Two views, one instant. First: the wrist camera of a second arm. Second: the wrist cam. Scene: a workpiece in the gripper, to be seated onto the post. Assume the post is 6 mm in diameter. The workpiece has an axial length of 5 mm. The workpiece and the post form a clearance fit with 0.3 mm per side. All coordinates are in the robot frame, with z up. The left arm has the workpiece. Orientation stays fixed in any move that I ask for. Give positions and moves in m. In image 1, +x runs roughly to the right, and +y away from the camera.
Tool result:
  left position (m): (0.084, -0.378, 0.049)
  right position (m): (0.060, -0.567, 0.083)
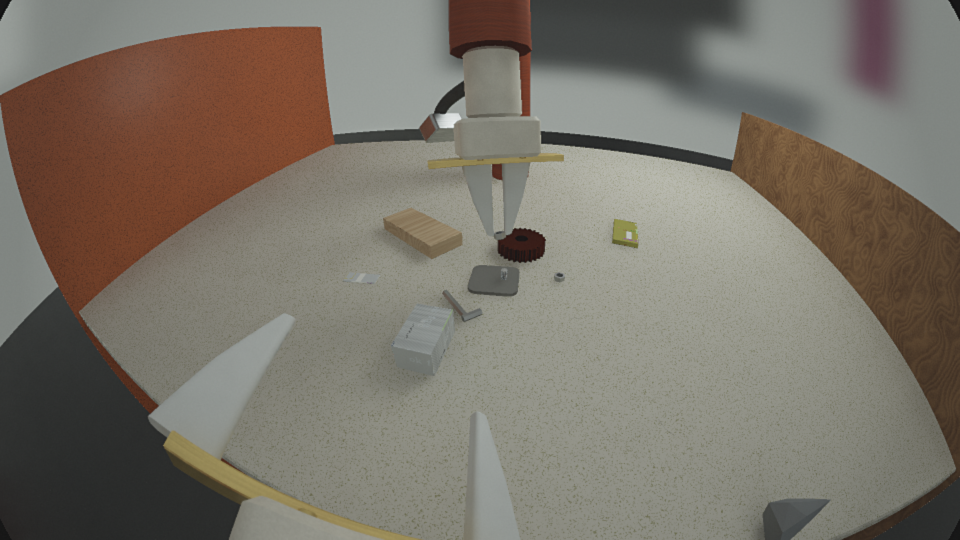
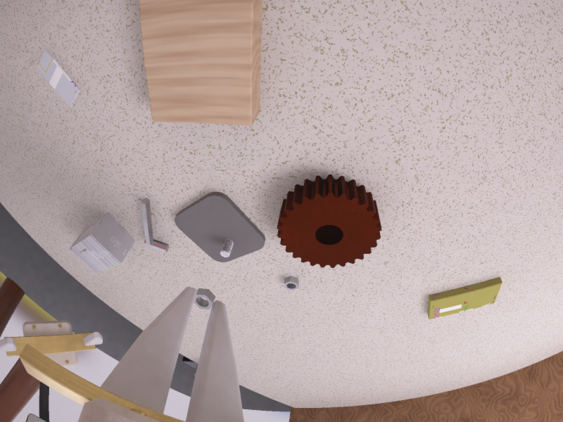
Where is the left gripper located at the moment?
(0.084, -0.378, 0.049)

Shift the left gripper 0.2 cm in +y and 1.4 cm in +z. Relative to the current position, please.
(0.000, 0.002, 0.014)
